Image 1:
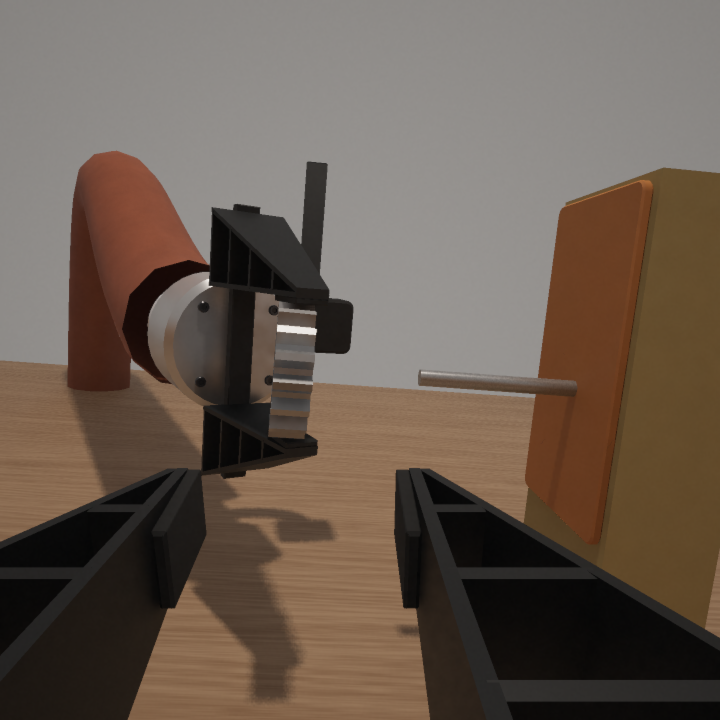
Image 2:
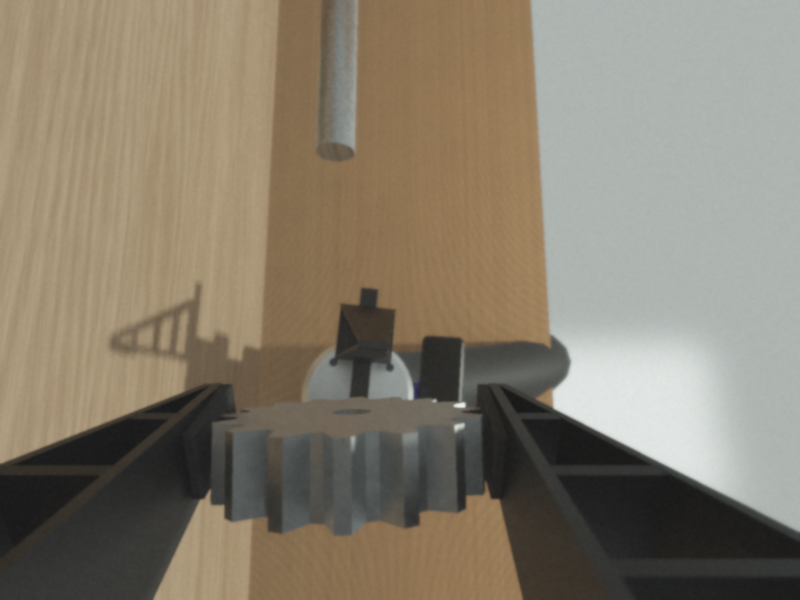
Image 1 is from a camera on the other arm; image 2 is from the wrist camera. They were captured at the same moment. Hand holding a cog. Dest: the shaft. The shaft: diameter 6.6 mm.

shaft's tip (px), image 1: (419, 377)
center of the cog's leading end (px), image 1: (308, 371)
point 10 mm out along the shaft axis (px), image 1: (394, 375)
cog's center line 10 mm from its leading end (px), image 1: (281, 369)
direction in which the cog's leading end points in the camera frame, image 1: [0.99, 0.08, 0.15]
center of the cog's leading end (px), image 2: (351, 411)
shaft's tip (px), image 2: (335, 152)
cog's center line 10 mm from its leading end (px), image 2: (352, 466)
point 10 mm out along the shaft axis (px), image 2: (333, 207)
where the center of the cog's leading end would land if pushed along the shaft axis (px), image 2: (355, 192)
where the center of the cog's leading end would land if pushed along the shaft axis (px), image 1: (427, 380)
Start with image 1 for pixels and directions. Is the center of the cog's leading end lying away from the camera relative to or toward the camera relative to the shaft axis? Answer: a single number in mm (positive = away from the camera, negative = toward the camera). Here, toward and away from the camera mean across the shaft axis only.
-17
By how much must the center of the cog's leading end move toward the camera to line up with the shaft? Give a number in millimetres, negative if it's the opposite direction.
-17
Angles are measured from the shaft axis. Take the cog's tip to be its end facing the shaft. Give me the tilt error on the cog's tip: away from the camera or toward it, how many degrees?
Away from the camera, 5°
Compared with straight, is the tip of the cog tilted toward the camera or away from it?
The tip is tilted 5° away from the camera.
